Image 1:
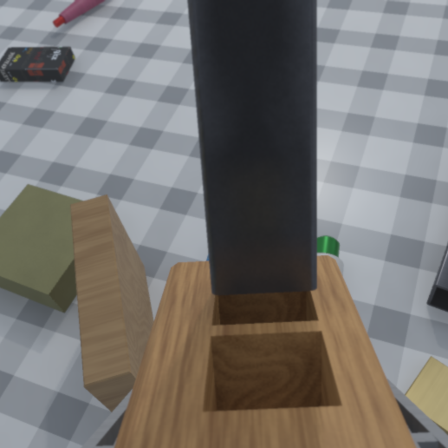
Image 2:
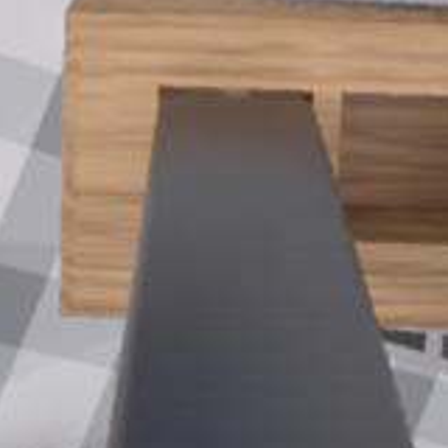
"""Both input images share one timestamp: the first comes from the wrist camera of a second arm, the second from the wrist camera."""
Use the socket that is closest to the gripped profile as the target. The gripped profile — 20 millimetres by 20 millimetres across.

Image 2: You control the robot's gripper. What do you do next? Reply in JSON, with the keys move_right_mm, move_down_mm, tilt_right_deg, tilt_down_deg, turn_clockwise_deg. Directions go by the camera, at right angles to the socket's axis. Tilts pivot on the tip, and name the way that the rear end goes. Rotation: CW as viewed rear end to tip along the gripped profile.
{"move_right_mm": 0.0, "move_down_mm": 0.1, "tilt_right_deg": 0, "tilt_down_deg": 0, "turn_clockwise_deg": 0}
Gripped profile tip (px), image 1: [262, 270]
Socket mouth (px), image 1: [263, 297]
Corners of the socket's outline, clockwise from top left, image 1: [216, 278], [306, 274], [318, 320], [211, 325]
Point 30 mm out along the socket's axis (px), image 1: [256, 155]
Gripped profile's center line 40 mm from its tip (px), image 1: [253, 64]
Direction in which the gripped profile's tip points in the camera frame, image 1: [0.05, 0.93, 0.35]
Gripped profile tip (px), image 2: [234, 174]
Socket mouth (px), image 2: [233, 163]
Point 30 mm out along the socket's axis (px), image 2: [236, 228]
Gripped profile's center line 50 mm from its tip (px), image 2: [241, 303]
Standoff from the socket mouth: 6.2 mm
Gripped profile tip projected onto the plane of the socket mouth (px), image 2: [233, 162]
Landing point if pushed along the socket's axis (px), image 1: [263, 297]
